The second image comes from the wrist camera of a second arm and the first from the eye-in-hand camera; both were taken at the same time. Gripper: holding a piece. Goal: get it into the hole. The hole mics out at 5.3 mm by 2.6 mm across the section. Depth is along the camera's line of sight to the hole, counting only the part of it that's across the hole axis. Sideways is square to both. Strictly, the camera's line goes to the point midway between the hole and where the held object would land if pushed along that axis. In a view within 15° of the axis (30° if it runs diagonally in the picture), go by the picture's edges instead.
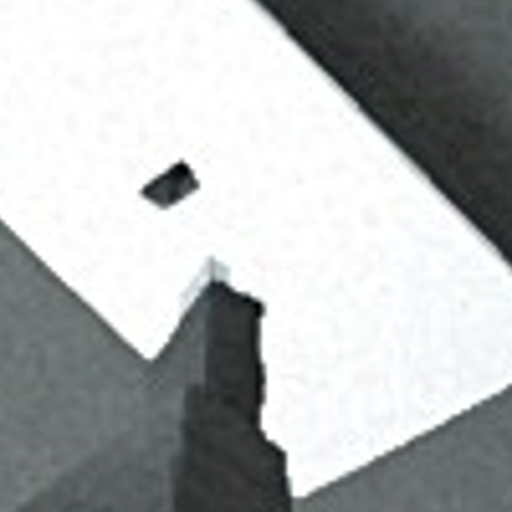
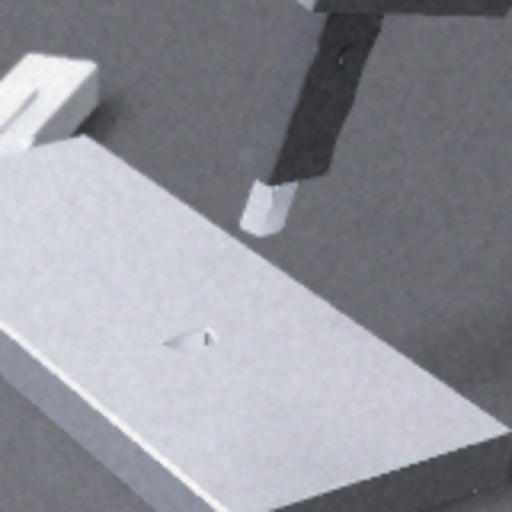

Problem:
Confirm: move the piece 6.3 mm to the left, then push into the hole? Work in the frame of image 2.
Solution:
Not yet. Swing the piece's back end 16° to the left, pivoting on its tip. Twist it 15° clockwise, as seen from its back end. Then make that move, and push it straight in.
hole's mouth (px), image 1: (171, 188)
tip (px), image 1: (205, 280)
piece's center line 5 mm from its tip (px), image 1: (204, 326)
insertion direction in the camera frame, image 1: [0.32, -0.43, 0.85]
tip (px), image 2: (262, 228)
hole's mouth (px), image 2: (191, 340)
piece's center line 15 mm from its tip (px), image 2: (313, 85)
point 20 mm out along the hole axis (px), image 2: (196, 145)
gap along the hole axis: 11.7 mm
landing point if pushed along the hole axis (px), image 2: (258, 340)
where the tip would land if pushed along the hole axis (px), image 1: (252, 182)
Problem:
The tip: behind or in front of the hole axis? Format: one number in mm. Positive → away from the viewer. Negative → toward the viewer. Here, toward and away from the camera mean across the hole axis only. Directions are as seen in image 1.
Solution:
-3.8
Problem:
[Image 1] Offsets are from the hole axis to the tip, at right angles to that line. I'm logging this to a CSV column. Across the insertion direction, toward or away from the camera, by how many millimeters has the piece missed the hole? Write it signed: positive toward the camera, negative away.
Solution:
3.8
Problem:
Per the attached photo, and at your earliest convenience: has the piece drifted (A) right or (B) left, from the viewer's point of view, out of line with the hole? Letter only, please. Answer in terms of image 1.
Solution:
A
